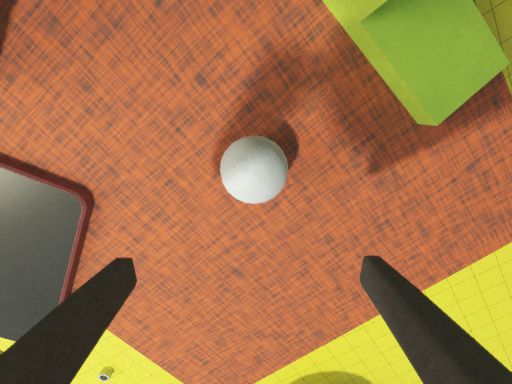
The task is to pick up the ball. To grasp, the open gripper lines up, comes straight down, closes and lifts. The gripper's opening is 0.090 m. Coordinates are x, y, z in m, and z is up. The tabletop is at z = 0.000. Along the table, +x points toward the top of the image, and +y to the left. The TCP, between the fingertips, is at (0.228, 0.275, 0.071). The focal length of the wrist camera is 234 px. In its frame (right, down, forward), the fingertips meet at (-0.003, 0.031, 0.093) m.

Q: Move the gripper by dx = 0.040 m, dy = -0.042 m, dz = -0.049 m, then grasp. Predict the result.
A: A finger hits the ball on the way in.
